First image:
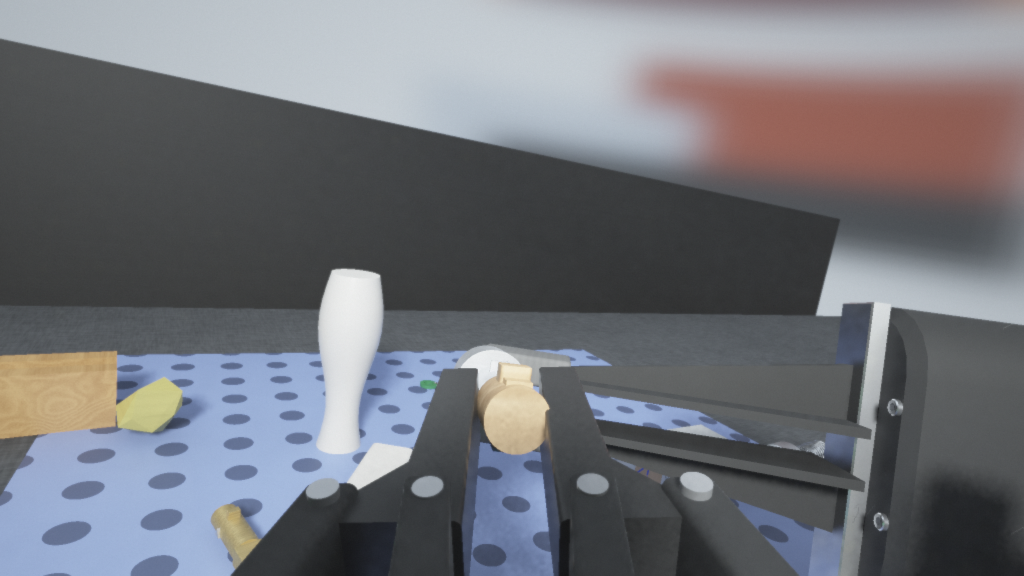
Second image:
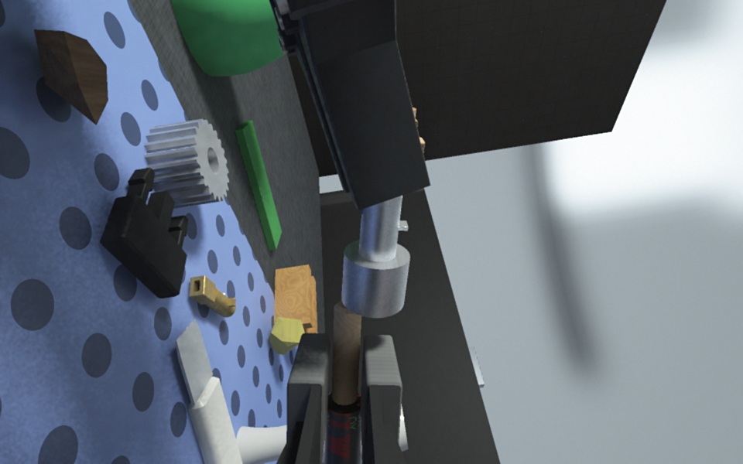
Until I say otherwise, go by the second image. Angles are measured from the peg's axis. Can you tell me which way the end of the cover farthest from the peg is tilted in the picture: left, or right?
Right
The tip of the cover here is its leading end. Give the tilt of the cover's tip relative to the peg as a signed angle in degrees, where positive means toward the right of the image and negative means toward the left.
-2°
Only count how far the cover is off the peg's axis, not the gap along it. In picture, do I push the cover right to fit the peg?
No
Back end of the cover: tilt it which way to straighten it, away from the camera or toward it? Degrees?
Away from the camera, 8°
